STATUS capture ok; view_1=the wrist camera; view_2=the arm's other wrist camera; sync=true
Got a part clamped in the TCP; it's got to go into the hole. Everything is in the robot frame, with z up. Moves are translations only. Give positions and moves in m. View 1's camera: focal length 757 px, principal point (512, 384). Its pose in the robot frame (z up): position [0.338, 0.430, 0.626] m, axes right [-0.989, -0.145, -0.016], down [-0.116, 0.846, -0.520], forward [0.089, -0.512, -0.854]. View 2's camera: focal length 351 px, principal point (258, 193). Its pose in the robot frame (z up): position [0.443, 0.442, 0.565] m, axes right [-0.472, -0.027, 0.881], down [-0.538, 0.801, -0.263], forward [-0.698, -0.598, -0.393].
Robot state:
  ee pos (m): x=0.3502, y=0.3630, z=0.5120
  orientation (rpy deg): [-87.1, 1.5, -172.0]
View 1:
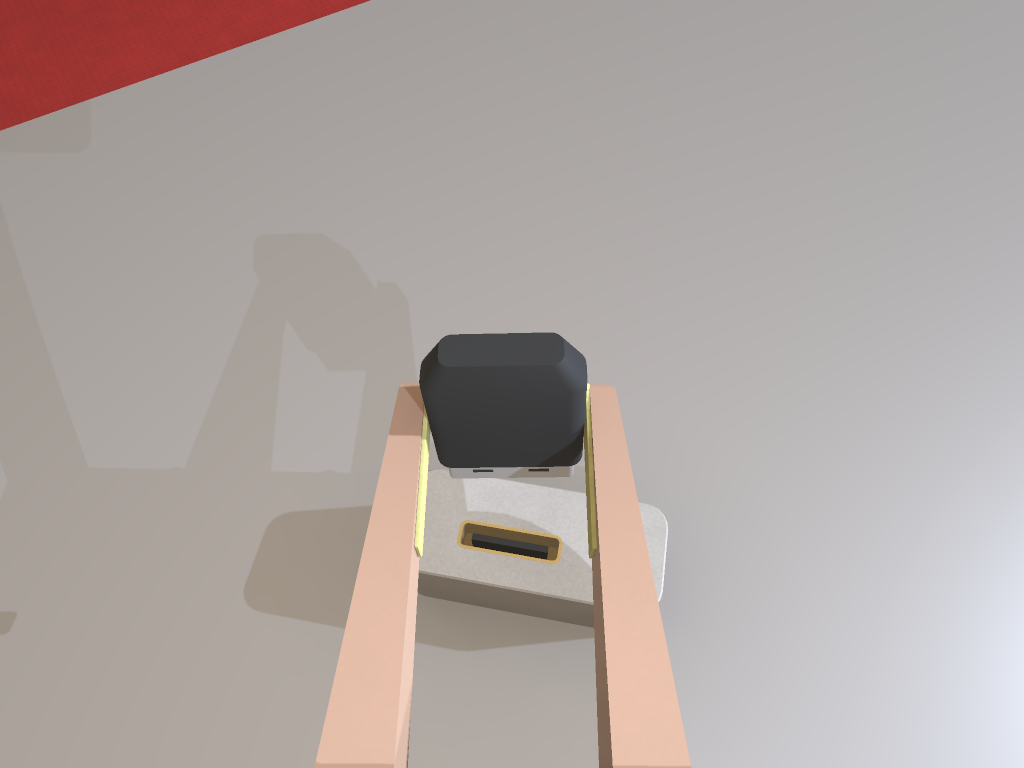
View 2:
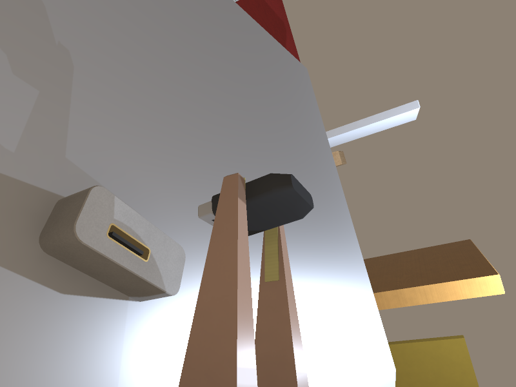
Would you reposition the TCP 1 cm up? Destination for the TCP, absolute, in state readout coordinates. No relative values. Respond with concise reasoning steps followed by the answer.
Now at x=0.3502, y=0.3630, z=0.5120
Move by x=0.0000, y=0.0000, z=0.0100
x: 0.3502 + 0.0000 = 0.3502
y: 0.3630 + 0.0000 = 0.3630
z: 0.5120 + 0.0100 = 0.5220
=> x=0.3502, y=0.3630, z=0.5220
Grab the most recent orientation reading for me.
[-87.1, 1.5, -172.0]
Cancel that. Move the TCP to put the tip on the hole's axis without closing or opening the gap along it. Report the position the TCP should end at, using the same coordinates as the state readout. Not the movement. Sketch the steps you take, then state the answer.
Now at x=0.3502, y=0.3630, z=0.5120
Move by x=0.0013, y=-0.0007, z=0.0000
x: 0.3502 + 0.0013 = 0.3515
y: 0.3630 - 0.0007 = 0.3623
z: 0.5120 + 0.0000 = 0.5120
=> x=0.3515, y=0.3623, z=0.5120
